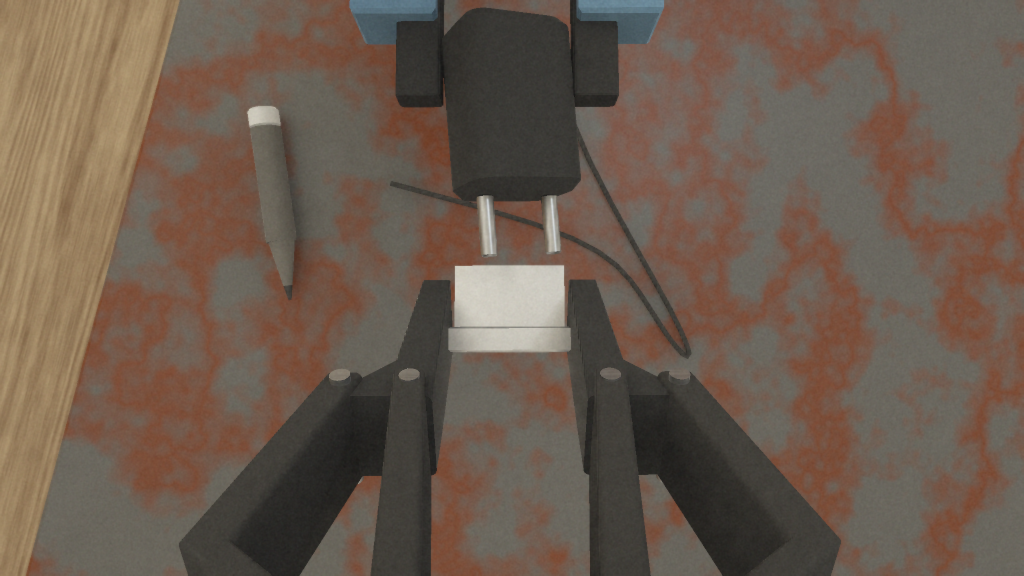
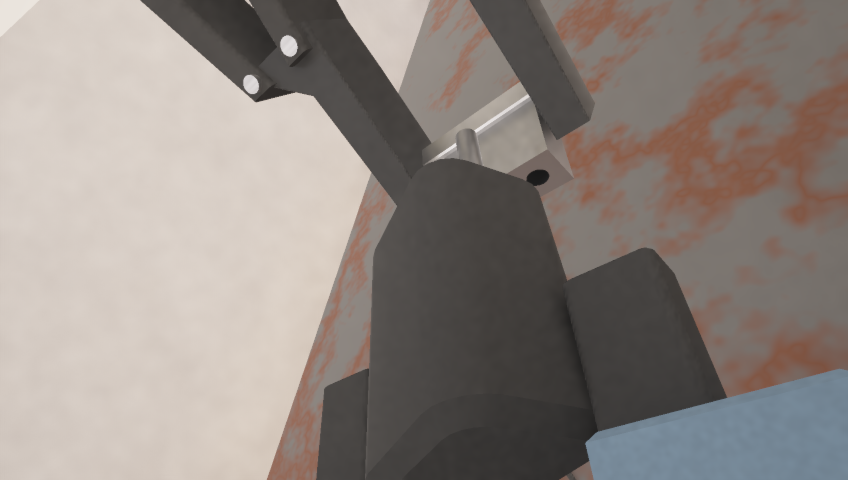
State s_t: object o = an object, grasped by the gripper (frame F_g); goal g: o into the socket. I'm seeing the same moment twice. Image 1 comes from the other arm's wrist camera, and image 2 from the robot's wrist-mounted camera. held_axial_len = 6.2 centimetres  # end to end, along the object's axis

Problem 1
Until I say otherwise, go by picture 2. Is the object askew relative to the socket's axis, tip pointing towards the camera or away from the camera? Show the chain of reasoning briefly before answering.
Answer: Tip at (445, 172)
50 mm back along its center line: (472, 391)
If it were straight, that would be at (467, 407)
The difference has a component of 13.6 px towards the camera
At about 2.6 px/mm, that's 13.6 / 2.6 = 5.2 mm
Its rear end leans asin(5.2 / 50) = 6° that way, so its tip points away from the camera
=> Away
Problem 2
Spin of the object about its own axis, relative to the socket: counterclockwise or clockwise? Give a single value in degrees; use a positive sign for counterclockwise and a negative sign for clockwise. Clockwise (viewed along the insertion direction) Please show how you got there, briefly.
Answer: Across its tip, its midline runs from (436, 169) to (454, 175)
Matched to the socket, that would run from (439, 166) to (452, 177)
So it's rolled about 25° counterclockwise
=> 25
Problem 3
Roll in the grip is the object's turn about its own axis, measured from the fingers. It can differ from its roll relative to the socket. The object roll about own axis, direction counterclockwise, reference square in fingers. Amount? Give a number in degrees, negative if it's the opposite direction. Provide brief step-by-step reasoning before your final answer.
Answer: Across its tip, its midline runs from (436, 169) to (454, 175)
Square in the fingers, that would run from (439, 166) to (452, 177)
So it's rolled about 25° counterclockwise
=> 25
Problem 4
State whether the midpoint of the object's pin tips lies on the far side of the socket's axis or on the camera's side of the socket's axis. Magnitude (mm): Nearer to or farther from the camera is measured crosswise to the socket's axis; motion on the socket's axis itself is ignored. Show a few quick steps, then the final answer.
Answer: Picture 2: tip at (445, 172), socket at (501, 198)
Picture 1: tip at (522, 255), socket at (509, 268)
Let g be the gap along the axis, d the offset away from picture 2's camera, and s the offset to the right in picture 2
s ≈ -11.2 mm
In picture 2 it looks -7.6 mm out along the axis: 0.74 g + 0.67 d + 0.04 s = -7.6
In picture 1 it looks 3.5 mm out along the axis: 0.99 g - 0.12 d - 0.07 s = 3.5
Solving: g = 1.3 mm, d = -12.1 mm
=> Camera's side, 12.1 mm
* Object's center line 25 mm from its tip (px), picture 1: (514, 162)
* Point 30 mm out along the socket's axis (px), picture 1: (509, 166)
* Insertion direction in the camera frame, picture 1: [0.00, 0.99, -0.11]
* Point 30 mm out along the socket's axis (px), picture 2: (522, 313)
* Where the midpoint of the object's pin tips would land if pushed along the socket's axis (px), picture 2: (445, 167)
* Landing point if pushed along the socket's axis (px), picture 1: (522, 260)
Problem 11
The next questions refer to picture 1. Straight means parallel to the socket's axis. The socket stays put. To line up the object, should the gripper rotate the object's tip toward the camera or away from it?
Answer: Rotate the tip 4° toward the camera.
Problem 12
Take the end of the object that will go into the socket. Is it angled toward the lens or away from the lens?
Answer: Away from the lens
